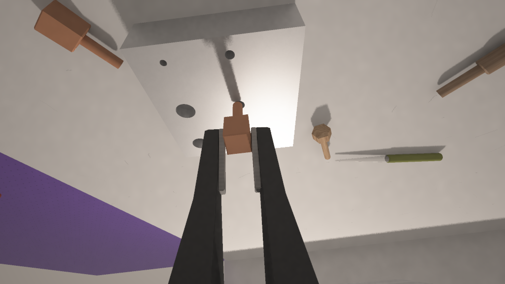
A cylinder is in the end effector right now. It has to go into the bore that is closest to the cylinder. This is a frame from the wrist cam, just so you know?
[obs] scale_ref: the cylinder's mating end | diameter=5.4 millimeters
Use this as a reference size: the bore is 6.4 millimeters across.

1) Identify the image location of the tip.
(237, 105)

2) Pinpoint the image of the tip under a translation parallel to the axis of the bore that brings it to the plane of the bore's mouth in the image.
(237, 103)

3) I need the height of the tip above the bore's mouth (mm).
1.7

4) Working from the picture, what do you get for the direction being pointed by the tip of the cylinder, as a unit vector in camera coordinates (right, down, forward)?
[-0.05, -0.65, 0.76]

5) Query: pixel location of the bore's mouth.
(239, 105)

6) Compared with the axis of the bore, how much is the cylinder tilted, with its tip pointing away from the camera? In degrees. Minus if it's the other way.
12.9

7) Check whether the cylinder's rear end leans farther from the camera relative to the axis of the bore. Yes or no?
No

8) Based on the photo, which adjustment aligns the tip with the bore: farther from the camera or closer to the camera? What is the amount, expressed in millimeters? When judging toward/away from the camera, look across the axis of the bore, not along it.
1.1 mm farther

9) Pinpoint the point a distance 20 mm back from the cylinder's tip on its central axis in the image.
(237, 126)

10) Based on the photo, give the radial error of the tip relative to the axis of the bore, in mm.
1.4
